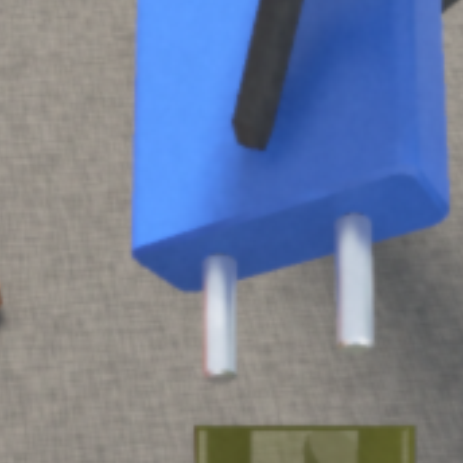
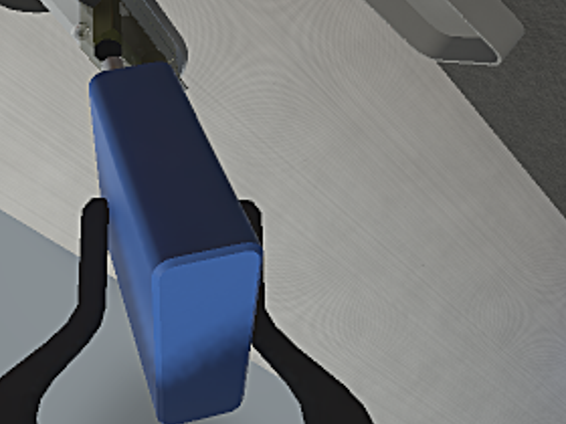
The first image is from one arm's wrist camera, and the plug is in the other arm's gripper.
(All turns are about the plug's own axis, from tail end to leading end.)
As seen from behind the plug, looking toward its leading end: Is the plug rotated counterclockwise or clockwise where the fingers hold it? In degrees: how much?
counterclockwise, 3 deg

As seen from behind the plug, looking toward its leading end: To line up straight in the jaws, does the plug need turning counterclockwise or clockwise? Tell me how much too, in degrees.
clockwise, 3 deg
